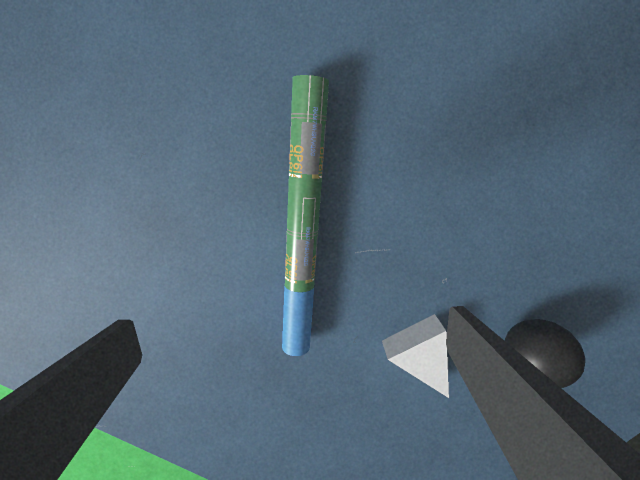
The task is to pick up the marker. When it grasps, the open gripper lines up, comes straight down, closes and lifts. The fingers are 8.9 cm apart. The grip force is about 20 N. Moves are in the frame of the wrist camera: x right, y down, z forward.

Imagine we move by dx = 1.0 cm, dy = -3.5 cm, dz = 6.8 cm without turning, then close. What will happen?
It's held firmly, and lifts cleanly.

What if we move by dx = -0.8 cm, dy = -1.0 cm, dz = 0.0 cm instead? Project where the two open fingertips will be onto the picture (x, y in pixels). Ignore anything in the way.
[110, 304] and [419, 292]

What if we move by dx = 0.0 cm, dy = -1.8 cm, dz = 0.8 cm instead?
[153, 271] and [436, 260]

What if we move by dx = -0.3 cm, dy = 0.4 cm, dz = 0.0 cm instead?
[129, 353] and [438, 341]

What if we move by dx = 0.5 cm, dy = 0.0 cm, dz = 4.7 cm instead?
[212, 303] and [411, 295]

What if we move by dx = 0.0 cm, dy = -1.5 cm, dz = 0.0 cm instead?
[137, 285] and [447, 272]

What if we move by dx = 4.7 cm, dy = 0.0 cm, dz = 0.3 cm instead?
[300, 334] and [600, 323]
